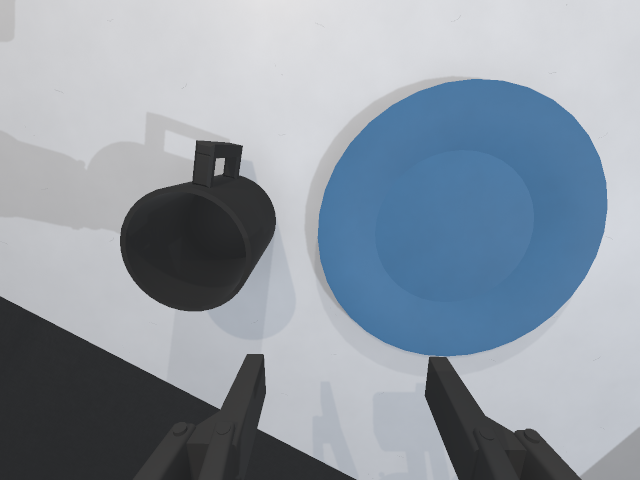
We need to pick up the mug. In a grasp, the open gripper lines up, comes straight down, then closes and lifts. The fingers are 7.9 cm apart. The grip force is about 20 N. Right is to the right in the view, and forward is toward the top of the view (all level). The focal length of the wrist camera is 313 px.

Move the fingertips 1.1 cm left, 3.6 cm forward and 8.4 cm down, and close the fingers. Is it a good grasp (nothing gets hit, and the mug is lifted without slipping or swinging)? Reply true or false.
false

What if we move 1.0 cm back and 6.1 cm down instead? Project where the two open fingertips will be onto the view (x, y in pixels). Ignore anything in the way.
(282, 325) and (397, 327)

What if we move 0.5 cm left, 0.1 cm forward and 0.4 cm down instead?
(256, 367) and (413, 369)

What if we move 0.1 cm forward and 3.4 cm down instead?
(276, 333) and (409, 335)

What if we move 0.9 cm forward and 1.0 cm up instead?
(261, 373) and (436, 375)
